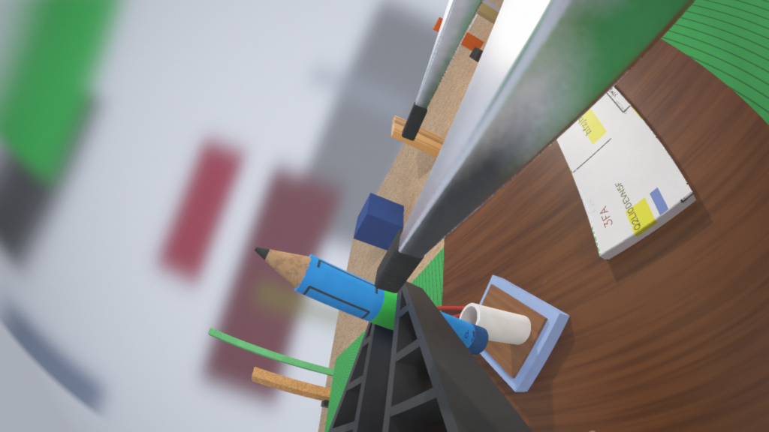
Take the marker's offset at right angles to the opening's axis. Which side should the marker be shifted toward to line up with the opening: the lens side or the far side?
the far side
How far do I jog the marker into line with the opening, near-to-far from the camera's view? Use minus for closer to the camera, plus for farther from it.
+18 mm
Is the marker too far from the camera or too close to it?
Too close to the camera, by 18 mm.
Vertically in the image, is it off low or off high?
Low
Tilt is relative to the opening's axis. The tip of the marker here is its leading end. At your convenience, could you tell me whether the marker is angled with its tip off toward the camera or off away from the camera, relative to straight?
Away
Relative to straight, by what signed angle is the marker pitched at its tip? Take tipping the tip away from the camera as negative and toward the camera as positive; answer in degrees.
-7°
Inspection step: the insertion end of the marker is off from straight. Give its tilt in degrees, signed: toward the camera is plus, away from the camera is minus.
-7°
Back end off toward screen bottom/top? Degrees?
Toward screen top, 6°
